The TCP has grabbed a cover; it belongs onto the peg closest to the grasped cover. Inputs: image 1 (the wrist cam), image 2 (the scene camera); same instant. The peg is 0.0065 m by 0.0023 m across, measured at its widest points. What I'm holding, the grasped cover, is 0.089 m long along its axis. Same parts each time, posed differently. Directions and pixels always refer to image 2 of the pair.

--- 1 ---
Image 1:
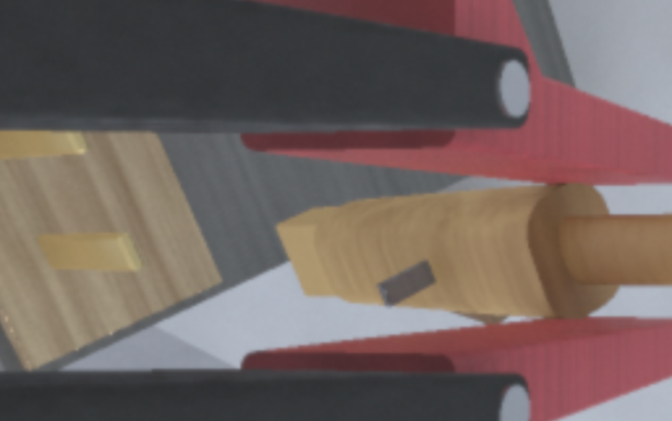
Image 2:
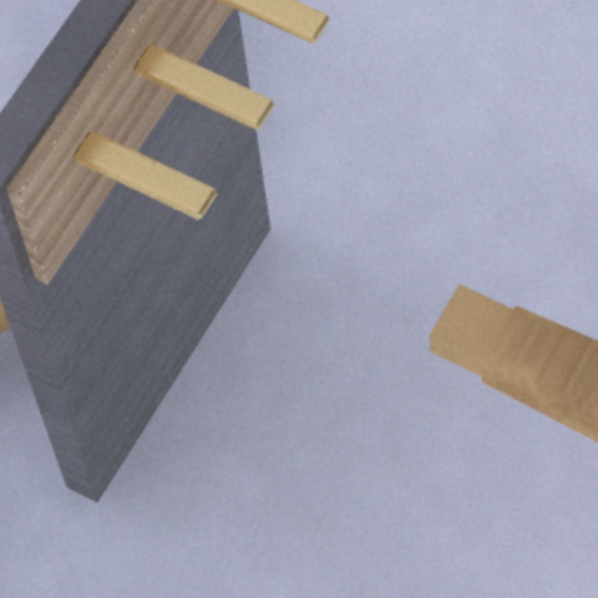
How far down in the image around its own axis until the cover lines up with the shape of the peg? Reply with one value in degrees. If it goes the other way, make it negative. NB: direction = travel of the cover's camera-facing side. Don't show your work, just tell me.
0.0
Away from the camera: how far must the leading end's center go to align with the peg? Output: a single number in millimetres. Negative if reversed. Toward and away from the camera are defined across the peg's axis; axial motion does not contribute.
0.1
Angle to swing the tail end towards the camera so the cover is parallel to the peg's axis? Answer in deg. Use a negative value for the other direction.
0.1
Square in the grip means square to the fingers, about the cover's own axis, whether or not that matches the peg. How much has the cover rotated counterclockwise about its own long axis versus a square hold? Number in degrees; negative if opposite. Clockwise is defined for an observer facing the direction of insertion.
23.8
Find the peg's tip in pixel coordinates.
(208,205)
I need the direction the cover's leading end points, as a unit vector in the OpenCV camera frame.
[-0.89, -0.39, 0.22]

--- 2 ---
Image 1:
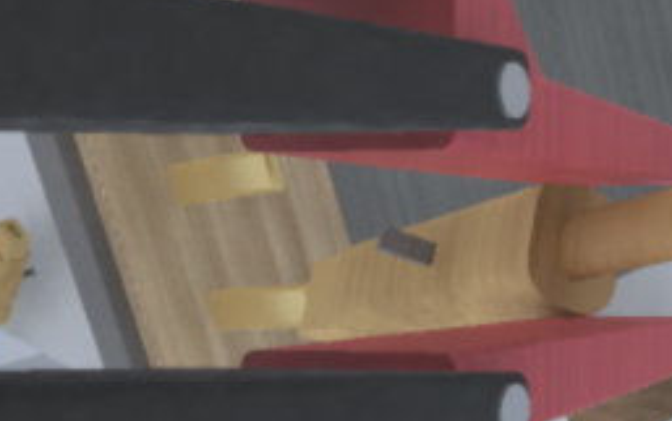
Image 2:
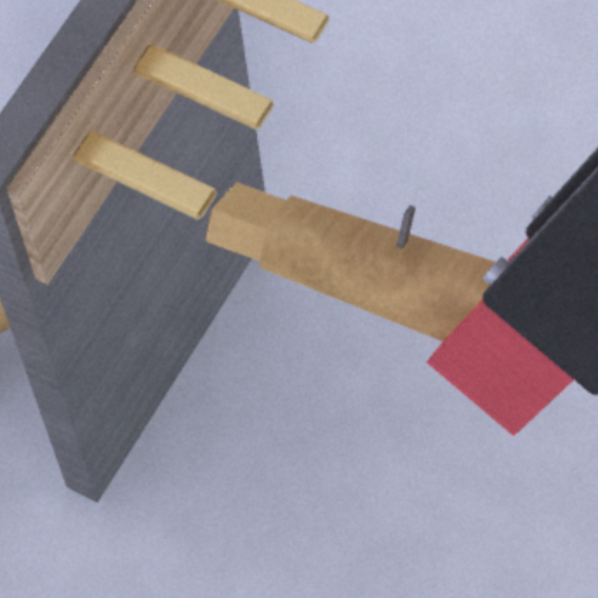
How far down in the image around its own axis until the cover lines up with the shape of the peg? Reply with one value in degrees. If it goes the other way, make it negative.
33.6
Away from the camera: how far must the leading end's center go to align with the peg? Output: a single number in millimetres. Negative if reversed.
0.0
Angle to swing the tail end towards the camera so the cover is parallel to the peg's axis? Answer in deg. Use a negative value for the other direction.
2.1
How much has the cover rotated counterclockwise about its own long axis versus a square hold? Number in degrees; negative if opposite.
-18.0
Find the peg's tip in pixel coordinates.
(208,205)
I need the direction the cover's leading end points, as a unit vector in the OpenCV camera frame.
[-0.93, -0.32, 0.18]
